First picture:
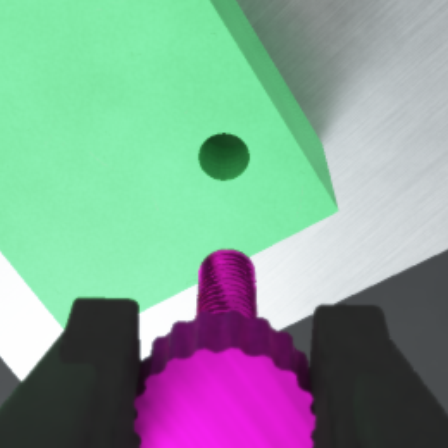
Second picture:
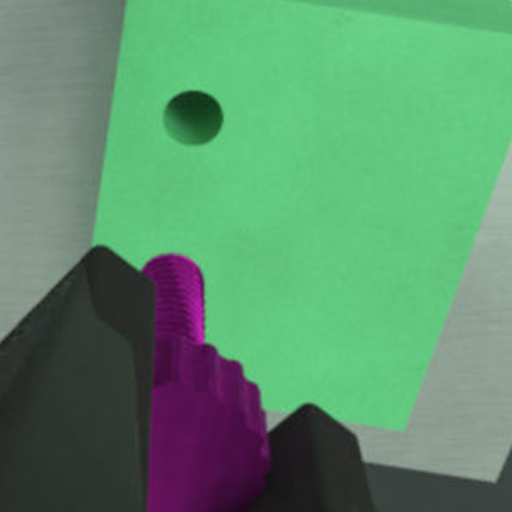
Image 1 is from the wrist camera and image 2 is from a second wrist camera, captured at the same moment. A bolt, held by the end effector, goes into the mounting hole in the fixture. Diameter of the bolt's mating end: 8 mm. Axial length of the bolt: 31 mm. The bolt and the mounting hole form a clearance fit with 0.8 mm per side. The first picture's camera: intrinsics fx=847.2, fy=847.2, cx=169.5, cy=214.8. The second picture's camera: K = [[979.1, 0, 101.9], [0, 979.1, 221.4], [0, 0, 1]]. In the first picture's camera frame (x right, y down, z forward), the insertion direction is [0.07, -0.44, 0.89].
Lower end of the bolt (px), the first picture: (227, 272)
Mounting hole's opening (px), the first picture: (223, 157)
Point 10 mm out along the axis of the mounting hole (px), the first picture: (223, 178)
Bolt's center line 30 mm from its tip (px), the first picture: (224, 417)
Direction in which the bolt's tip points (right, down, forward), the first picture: [0.07, -0.45, 0.89]
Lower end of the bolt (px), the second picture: (171, 279)
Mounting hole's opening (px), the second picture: (192, 118)
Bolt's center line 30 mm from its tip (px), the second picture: (162, 457)
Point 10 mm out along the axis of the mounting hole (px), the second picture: (192, 145)
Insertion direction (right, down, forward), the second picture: [0.09, -0.49, 0.87]
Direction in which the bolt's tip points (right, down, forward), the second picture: [0.09, -0.49, 0.87]
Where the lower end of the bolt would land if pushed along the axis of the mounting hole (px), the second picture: (179, 123)
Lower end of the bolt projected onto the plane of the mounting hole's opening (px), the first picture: (229, 147)
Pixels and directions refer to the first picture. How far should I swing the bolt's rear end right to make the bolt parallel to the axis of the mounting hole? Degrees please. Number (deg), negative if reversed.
0.0
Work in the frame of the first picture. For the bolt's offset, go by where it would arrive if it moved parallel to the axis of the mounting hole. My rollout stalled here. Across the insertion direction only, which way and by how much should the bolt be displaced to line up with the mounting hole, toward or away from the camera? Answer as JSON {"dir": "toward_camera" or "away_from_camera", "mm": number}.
{"dir": "away_from_camera", "mm": 2}
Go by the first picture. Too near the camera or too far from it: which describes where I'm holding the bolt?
Too near the camera.
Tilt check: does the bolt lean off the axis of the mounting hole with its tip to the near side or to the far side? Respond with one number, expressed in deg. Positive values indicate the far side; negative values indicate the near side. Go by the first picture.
-0.1
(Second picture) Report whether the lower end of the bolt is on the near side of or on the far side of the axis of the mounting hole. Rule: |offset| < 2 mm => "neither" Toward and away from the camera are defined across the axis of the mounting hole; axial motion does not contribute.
neither
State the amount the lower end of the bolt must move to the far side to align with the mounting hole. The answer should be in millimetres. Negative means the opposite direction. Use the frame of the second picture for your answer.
-1
